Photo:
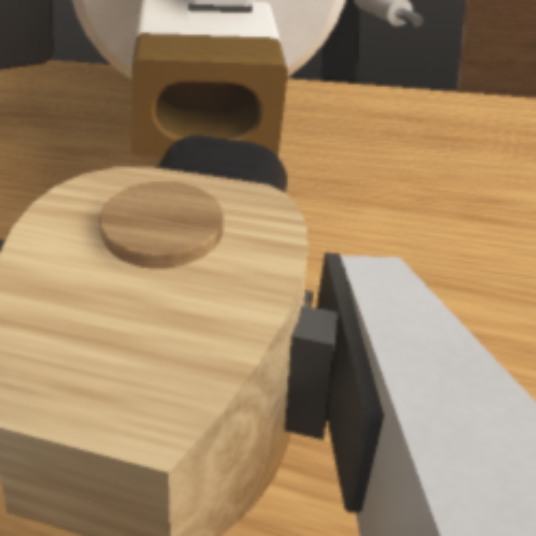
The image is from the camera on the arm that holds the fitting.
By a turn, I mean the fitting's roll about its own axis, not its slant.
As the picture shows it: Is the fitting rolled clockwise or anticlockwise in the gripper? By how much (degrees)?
3° anticlockwise
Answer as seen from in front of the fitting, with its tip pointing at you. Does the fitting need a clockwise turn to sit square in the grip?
No
